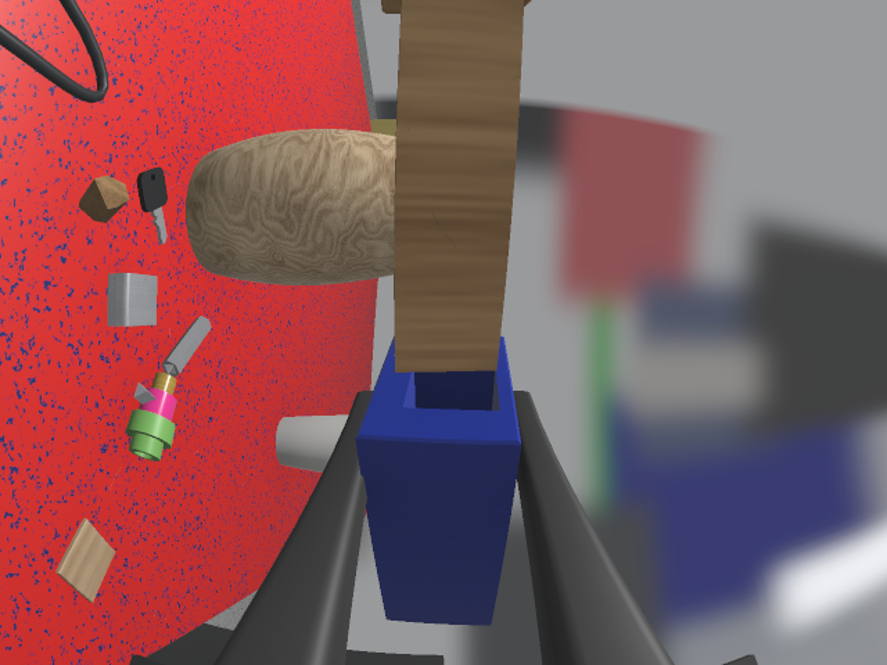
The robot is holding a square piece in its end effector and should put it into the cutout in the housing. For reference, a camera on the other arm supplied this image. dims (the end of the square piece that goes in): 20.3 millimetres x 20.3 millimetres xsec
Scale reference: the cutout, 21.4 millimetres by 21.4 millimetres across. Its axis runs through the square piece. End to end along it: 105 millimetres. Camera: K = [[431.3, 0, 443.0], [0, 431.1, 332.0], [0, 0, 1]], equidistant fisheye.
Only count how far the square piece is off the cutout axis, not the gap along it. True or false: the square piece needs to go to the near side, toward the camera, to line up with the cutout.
False
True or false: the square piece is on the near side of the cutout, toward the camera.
True
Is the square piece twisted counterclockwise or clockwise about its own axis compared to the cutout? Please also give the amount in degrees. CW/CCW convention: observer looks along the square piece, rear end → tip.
10 degrees counterclockwise
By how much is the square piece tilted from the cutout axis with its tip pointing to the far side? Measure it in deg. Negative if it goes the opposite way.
1
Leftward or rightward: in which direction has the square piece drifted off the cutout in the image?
Leftward
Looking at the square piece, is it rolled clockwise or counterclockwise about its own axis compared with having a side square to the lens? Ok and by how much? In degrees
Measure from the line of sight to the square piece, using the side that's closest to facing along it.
7 degrees counterclockwise
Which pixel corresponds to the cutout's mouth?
[453, 384]
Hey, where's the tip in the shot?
[441, 348]
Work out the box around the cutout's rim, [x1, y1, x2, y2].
[402, 362, 499, 410]
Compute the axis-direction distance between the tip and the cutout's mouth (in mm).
12.2
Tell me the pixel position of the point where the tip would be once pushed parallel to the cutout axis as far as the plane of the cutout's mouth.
[441, 395]
